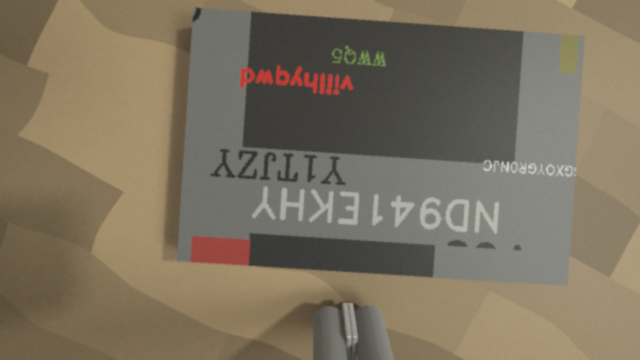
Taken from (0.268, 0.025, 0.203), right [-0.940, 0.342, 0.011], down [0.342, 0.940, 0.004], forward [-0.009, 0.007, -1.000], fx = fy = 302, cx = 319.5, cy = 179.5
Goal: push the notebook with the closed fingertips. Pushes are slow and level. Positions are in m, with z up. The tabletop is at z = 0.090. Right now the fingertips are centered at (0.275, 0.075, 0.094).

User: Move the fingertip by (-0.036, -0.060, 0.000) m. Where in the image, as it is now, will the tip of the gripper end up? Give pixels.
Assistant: (384, 125)

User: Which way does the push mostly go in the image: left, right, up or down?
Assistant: up

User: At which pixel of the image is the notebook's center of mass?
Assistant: (378, 149)

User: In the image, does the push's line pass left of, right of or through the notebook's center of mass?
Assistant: Through it

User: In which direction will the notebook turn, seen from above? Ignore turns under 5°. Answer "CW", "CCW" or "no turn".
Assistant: no turn
